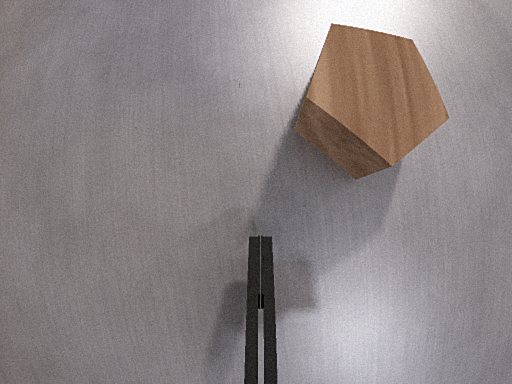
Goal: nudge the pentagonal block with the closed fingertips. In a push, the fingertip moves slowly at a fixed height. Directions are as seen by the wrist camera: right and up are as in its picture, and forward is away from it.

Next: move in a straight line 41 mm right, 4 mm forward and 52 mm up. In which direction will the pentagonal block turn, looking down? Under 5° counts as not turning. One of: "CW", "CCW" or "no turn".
no turn

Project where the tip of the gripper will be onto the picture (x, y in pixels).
[359, 112]

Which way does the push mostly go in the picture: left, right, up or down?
up

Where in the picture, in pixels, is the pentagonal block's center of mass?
[367, 101]

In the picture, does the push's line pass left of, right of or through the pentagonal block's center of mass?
Through it
